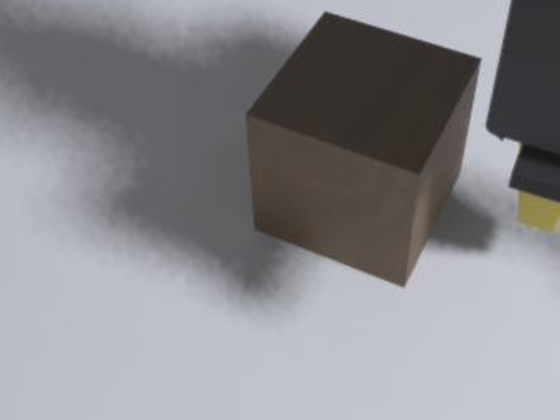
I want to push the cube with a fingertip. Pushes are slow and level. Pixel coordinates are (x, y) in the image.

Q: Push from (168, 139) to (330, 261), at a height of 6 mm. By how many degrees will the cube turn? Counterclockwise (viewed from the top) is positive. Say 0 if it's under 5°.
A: 45
